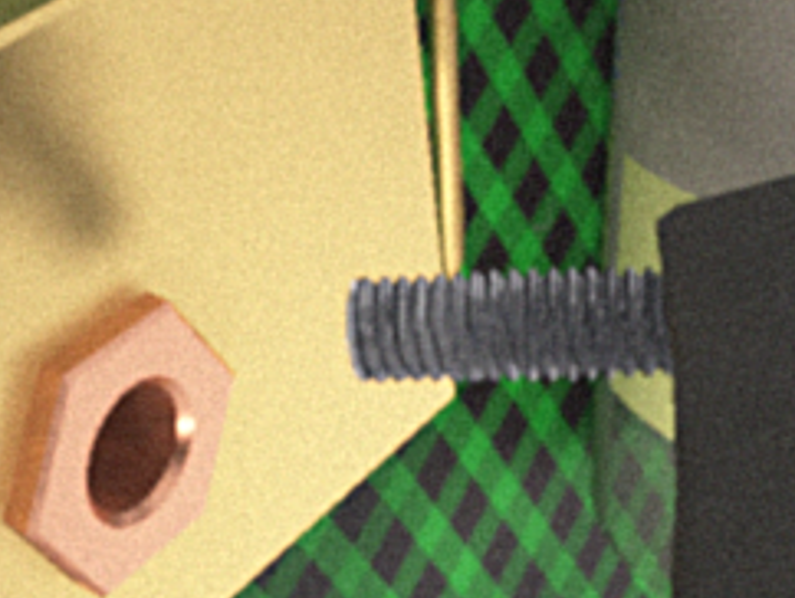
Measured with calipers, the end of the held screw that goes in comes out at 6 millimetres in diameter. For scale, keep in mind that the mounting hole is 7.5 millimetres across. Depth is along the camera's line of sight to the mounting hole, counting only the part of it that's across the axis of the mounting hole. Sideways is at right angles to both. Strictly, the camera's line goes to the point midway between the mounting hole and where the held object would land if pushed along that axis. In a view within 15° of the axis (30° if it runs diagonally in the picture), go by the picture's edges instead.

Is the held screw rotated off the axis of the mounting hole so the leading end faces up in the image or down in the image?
down
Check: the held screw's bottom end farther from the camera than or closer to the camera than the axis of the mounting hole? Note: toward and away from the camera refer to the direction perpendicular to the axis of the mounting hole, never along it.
farther
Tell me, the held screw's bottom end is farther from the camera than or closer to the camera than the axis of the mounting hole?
farther
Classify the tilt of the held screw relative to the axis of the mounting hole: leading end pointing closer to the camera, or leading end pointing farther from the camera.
closer
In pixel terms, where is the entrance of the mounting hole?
(140, 451)
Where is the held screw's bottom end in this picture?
(358, 329)
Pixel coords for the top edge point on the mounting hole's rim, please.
(166, 387)
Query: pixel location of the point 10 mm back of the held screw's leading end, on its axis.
(534, 324)
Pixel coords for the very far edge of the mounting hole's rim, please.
(178, 465)
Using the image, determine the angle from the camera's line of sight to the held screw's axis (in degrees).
74
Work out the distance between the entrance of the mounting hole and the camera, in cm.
11.3 cm
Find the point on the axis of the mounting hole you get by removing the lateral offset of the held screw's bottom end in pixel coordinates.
(254, 508)
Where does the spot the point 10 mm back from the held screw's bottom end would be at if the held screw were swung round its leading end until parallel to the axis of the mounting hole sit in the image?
(507, 388)
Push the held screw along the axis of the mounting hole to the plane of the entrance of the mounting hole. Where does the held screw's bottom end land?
(244, 285)
